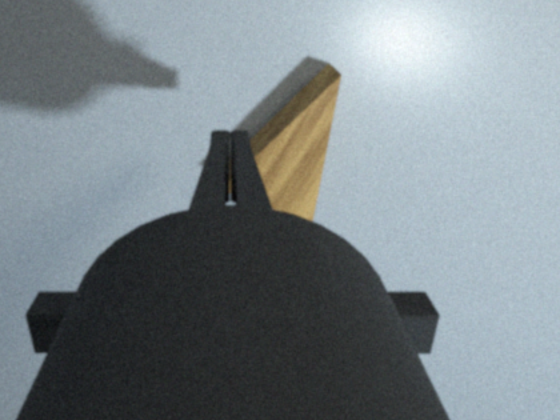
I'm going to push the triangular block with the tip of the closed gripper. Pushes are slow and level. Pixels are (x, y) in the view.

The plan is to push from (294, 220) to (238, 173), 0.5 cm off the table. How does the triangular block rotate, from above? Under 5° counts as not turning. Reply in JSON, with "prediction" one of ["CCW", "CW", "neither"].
{"prediction": "CW"}
